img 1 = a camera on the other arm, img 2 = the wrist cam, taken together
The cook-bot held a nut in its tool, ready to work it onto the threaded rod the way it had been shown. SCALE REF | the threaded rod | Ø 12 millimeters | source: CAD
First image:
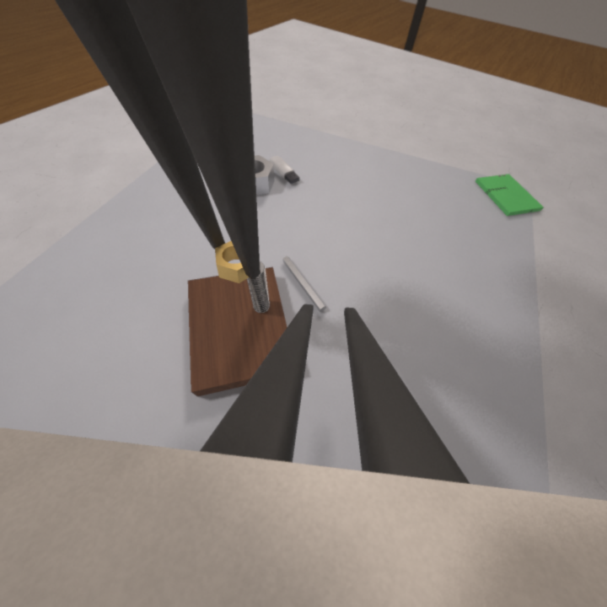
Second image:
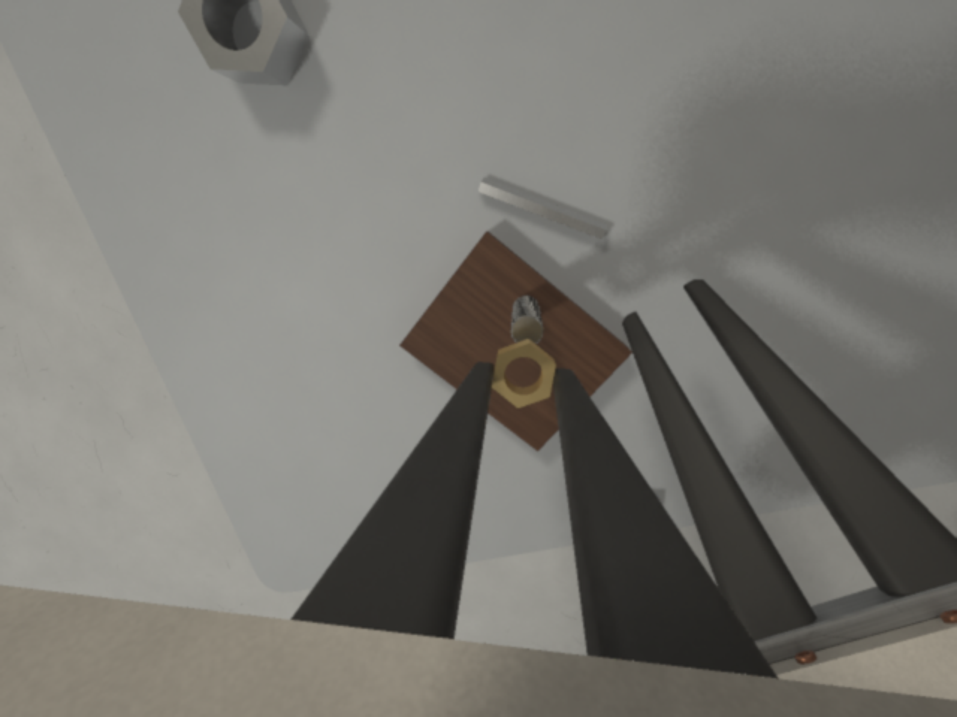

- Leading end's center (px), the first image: (236, 268)
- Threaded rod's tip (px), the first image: (254, 267)
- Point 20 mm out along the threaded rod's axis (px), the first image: (250, 243)
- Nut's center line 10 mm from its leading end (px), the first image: (234, 254)
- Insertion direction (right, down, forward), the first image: [-0.05, 0.51, 0.86]
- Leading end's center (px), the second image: (523, 369)
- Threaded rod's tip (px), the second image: (527, 331)
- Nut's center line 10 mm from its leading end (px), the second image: (523, 376)
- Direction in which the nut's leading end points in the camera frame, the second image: [0.08, -0.20, 0.98]
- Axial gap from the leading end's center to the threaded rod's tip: 9.3 mm
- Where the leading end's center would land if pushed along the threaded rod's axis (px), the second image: (522, 361)
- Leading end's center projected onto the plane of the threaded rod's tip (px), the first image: (239, 278)
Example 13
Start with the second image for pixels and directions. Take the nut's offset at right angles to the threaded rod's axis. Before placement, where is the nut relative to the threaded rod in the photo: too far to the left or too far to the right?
It's too far to the left.
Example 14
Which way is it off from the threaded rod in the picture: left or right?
Left
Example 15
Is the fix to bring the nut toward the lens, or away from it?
Toward the lens, 11.3 mm.
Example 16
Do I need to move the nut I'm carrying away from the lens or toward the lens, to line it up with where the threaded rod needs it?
I need to move it toward the lens.
